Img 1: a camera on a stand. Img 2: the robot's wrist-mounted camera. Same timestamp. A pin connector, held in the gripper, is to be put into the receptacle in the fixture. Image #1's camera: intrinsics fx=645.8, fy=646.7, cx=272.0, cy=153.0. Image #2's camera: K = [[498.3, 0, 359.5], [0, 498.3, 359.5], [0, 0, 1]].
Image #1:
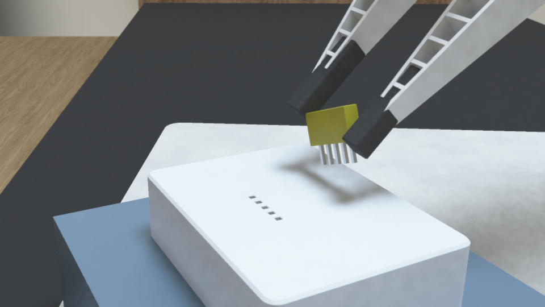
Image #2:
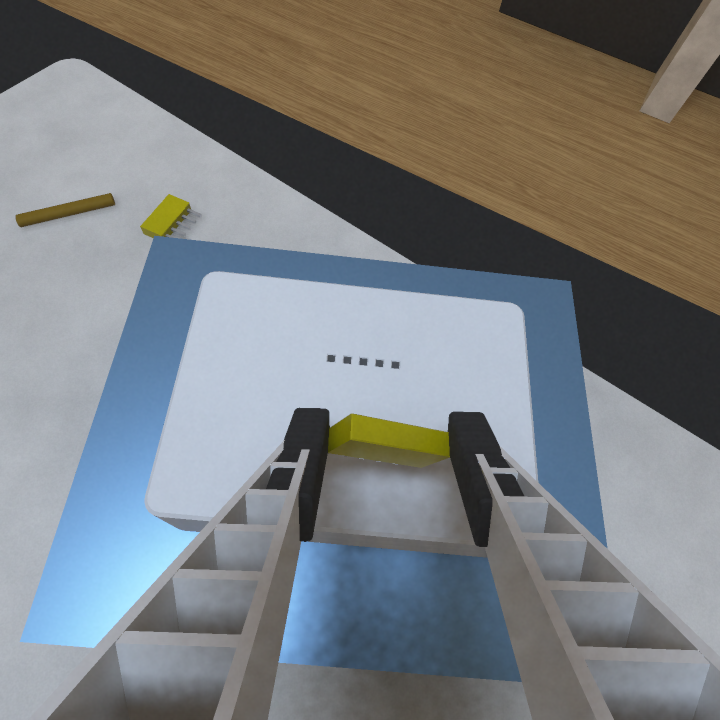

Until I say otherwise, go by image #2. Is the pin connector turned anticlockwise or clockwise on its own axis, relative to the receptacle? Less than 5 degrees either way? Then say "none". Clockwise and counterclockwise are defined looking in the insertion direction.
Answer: none

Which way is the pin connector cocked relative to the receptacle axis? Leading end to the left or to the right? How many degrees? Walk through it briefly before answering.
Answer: Leading end at [361, 456]
20 mm back along its center line: [399, 437]
If it were straight, that would be at [368, 432]
The difference has a component of 32.1 px to the right
At about 4.35 px/mm, that's 32.1 / 4.35 = 7.4 mm
Its top leans asin(7.4 / 20) = 22° that way, so its leading end points to the left
=> 22 degrees left

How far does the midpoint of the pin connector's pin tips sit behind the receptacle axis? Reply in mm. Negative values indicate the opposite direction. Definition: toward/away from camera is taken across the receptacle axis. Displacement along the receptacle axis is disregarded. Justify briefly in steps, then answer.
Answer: Image #2: leading end at [361, 456], receptacle at [363, 361]
Image #1: leading end at [338, 163], receptacle at [264, 207]
Let g be the gap along the axis, d the offset away from image #2's camera, and s the offset to the right in image #2
s ≈ 5.4 mm
In image #2 it looks -24.7 mm out along the axis: 0.45 g + 0.89 d - 0.03 s = -24.7
In image #1 it looks 17.1 mm out along the axis: 0.9 g - 0.16 d + 0.41 s = 17.1
Solving: g = 10.7 mm, d = -33.0 mm
=> -33.0
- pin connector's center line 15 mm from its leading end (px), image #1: [332, 126]
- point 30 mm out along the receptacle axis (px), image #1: [265, 131]
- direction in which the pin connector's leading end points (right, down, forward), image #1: [0.17, 0.98, 0.04]
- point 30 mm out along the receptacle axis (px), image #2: [373, 310]
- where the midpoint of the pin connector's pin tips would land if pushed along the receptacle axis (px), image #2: [358, 466]
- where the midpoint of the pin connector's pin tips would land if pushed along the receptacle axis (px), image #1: [337, 189]
